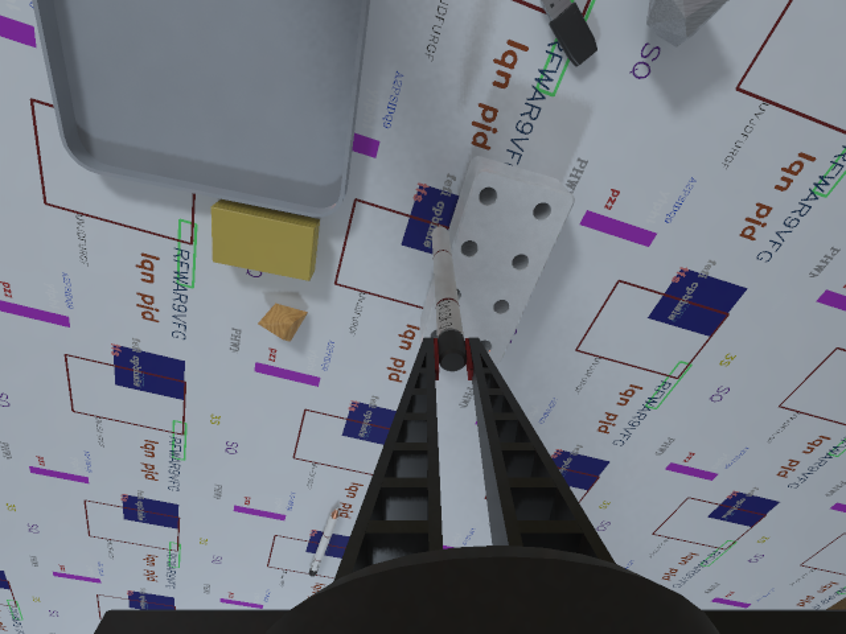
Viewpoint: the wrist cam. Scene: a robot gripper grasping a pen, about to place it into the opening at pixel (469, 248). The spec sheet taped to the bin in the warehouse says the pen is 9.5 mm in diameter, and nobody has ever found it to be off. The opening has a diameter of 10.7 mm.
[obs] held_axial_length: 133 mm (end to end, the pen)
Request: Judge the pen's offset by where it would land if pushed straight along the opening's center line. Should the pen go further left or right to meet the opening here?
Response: right
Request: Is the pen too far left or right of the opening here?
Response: left
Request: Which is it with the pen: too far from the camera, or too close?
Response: Too close to the camera, 22 mm.
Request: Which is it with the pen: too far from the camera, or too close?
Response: Too close to the camera, 22 mm.
